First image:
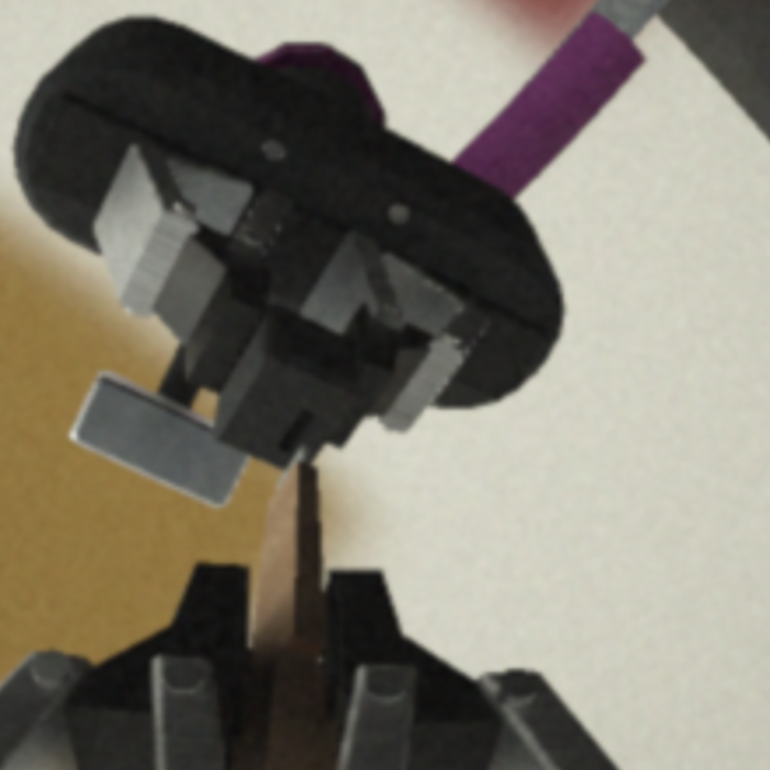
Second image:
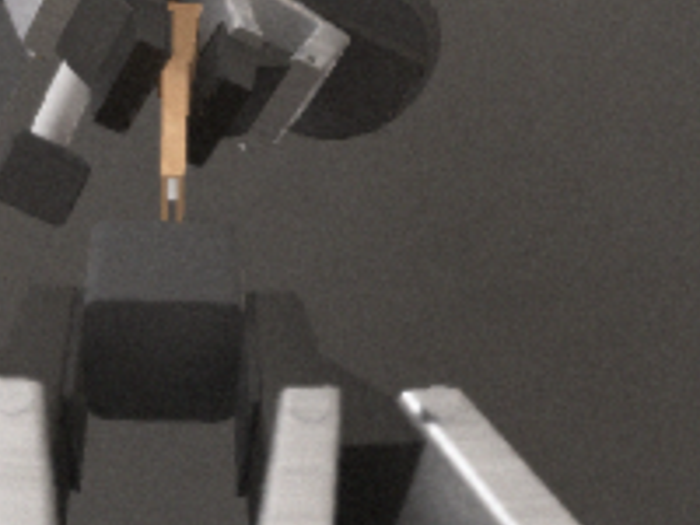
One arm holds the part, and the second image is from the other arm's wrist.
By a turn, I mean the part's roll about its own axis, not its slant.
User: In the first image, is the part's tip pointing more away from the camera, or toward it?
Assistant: away
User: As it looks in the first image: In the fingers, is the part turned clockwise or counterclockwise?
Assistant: clockwise
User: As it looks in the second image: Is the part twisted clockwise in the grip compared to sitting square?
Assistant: no
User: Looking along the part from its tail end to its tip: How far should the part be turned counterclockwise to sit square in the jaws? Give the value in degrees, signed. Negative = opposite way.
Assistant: 26
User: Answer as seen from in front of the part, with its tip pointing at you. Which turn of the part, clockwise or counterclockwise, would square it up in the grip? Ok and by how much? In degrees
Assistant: 26 degrees clockwise
